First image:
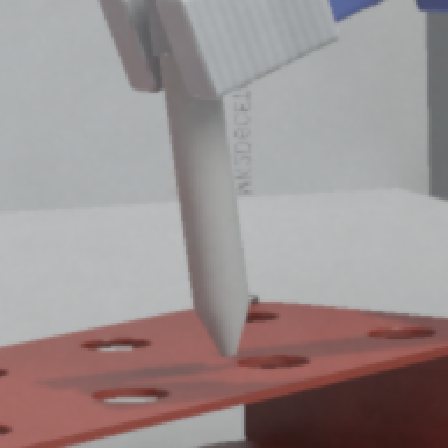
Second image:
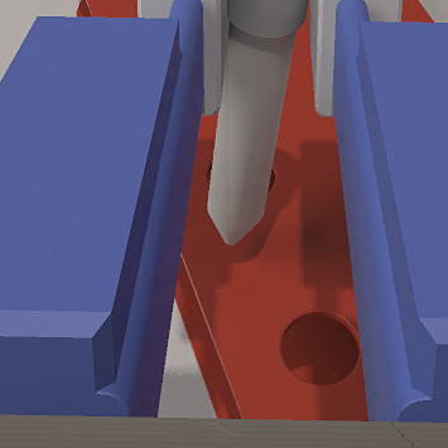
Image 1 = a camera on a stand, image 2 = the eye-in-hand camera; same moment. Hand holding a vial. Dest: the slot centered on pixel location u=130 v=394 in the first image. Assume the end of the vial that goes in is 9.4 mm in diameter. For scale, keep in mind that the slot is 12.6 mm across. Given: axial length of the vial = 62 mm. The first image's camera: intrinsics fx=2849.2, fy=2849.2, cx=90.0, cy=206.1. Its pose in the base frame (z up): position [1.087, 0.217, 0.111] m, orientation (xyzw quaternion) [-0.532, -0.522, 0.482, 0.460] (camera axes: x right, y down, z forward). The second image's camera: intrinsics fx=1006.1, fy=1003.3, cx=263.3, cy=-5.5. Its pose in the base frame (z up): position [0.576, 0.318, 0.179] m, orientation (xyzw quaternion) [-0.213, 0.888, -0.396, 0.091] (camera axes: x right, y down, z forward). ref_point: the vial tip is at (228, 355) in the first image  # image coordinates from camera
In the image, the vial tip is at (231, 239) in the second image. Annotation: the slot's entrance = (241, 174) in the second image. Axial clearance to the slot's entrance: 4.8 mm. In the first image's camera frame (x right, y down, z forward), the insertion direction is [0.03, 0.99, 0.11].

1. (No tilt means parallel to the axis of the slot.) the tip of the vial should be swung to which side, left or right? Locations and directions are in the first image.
left
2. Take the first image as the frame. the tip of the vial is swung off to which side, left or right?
right
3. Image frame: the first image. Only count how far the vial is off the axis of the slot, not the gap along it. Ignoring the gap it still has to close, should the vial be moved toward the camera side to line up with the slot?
Yes
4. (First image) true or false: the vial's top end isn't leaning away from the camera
false
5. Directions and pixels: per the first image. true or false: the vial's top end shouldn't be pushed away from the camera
true
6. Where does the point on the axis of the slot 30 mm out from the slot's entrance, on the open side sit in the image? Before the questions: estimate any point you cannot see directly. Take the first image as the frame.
(124, 211)
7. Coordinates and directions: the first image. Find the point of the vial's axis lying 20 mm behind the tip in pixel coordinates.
(212, 235)
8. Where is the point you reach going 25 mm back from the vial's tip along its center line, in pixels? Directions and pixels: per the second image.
(246, 137)
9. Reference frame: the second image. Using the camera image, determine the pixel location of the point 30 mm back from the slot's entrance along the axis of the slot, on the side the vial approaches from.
(240, 61)
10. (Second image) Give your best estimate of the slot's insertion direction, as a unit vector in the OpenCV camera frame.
[-0.01, 0.74, 0.67]
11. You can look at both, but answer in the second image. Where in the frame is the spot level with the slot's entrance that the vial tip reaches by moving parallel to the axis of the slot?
(231, 255)
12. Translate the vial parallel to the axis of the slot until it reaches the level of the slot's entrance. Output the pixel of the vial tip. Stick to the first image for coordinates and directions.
(229, 384)
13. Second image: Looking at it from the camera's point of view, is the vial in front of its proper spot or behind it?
front
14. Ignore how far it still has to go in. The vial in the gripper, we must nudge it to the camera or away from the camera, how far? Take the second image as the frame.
Away from the camera, 17.4 mm.
